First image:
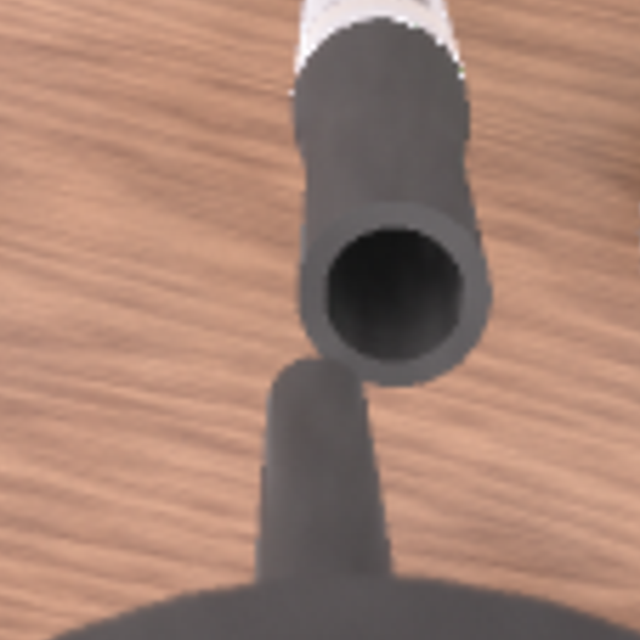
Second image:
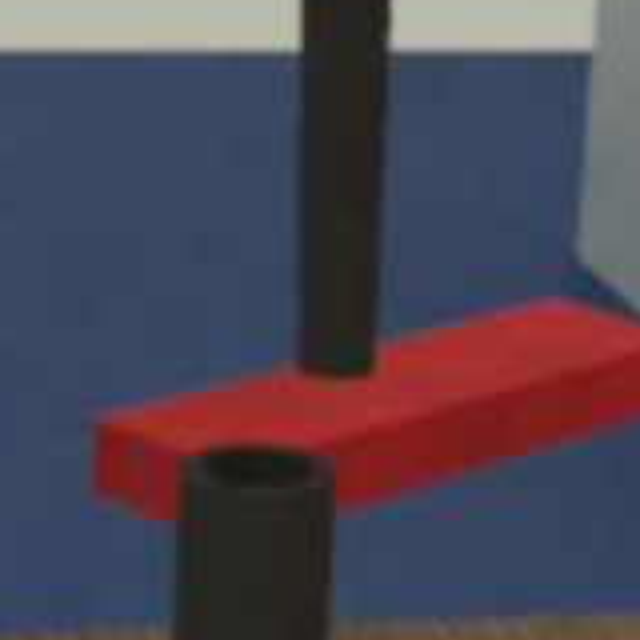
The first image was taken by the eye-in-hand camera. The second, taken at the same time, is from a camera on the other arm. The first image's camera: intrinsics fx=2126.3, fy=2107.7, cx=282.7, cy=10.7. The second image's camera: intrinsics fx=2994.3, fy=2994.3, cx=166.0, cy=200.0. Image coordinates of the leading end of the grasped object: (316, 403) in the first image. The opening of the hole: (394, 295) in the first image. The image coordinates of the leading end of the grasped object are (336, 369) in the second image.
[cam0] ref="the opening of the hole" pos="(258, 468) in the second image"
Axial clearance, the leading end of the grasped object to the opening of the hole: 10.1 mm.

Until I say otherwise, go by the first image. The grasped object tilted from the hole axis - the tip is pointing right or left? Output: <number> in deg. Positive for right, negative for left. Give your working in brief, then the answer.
Tip at (316, 403)
30 mm back along its center line: (325, 596)
If it were straight, that would be at (308, 604)
The difference has a component of 16.7 px right
At about 19.29 px/mm, that's 16.7 / 19.29 = 0.9 mm
Its rear end leans asin(0.9 / 30) = 2° that way, so its tip points left
Answer: -2

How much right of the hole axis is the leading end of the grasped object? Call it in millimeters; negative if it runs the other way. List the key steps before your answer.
Tip at (316, 403), hole at (394, 295)
Gap along the axis ≈ 10.1 mm
Pushed straight in, it lands at (318, 354)
Its miss has a component of 75.9 px left
Scale that way ≈ 14.25 px/mm
Offset = 75.9 / 14.25 = 5.3 mm
Answer: -5.3

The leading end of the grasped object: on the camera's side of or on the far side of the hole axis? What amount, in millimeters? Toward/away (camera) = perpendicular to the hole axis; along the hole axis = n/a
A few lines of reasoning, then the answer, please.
The first image: tip at (316, 403), hole at (394, 295)
The second image: tip at (336, 369), hole at (258, 468)
Let g be the gap along the axis, d the offset away from the first image's camera, and s the offset to the right in the first image
s ≈ -5.3 mm
In the first image it looks 6.8 mm out along the axis: 0.3 g + 0.95 d + 0.06 s = 6.8
In the second image it looks 8.6 mm out along the axis: 0.94 g + 0.15 d + 0.29 s = 8.6
Solving: g = 10.1 mm, d = 4.3 mm
Answer: Far side, 4.3 mm
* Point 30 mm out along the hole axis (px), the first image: (405, 453)
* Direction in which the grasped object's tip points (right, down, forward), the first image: [0.00, -0.15, 0.99]
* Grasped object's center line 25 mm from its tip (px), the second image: (344, 79)
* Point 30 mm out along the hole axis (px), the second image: (273, 130)
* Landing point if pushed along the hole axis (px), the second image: (330, 482)

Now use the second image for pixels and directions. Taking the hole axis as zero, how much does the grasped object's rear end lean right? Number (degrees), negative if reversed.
-1
